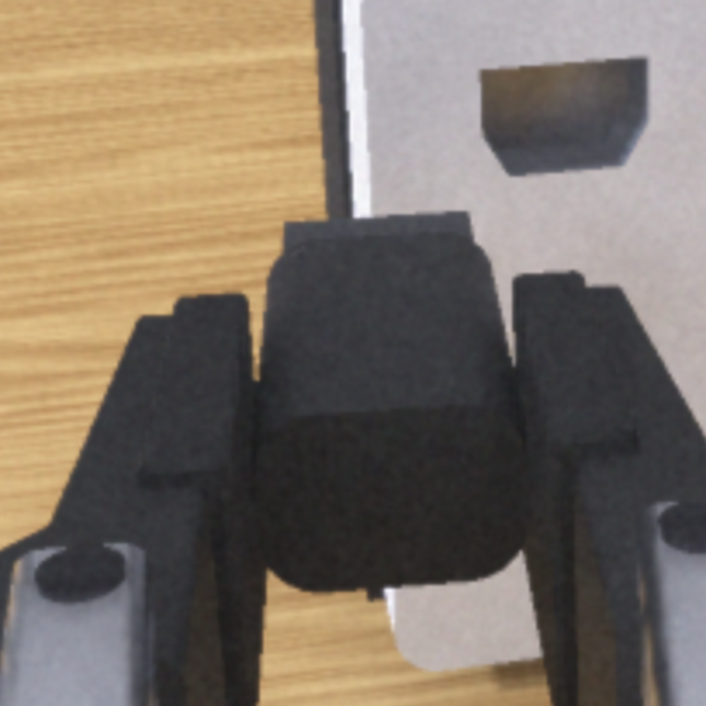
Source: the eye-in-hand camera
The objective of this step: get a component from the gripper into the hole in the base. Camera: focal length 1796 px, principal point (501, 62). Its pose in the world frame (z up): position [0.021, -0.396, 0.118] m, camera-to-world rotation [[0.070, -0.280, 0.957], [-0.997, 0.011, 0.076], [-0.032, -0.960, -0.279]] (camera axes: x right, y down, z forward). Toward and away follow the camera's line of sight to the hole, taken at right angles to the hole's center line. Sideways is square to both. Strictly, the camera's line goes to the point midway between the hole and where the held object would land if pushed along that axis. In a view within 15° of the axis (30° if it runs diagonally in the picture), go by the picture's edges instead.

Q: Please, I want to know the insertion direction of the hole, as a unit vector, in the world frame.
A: [0.97, 0.24, 0.00]
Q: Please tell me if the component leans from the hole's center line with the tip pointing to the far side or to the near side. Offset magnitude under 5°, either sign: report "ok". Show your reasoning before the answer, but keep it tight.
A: Tip at (379, 271)
30 mm back along its center line: (388, 431)
If it were straight, that would be at (425, 430)
The difference has a component of 14.6 px to the near side
At about 12.54 px/mm, that's 14.6 / 12.54 = 1.2 mm
Its back end leans asin(1.2 / 30) = 2° that way, so its tip points to the far side
=> ok
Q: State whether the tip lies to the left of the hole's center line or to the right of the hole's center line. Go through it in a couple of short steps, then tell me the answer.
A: Tip at (379, 271), hole at (565, 117)
Gap along the axis ≈ 17.3 mm
Pushed straight in, it lands at (360, 203)
Its miss has a component of 222.3 px left
Scale that way ≈ 10.32 px/mm
Offset = 222.3 / 10.32 = 21.5 mm
=> Left
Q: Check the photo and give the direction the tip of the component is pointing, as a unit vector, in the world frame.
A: [0.99, 0.16, -0.01]
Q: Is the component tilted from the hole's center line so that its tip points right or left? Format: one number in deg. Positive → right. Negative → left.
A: 5
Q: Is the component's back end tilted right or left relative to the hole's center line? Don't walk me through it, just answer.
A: Left
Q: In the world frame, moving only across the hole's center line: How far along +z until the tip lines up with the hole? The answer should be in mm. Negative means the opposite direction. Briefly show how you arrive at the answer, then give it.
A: Move right ≈ 21.5 mm, along [0.23, -0.90, 0.37]
Move to the far side ≈ 1.3 mm, along [0.09, -0.36, -0.93]
z: 21.5 × 0.37 + 1.3 × -0.93 = 6.7 mm
=> 6.7
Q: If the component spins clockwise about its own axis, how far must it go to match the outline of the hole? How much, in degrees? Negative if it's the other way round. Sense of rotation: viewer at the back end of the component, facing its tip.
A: 0
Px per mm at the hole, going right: 10.3
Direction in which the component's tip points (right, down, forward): [-0.09, -0.27, 0.96]
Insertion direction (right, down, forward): [-0.17, -0.27, 0.95]
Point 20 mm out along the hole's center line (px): (613, 186)
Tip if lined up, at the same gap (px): (606, 176)
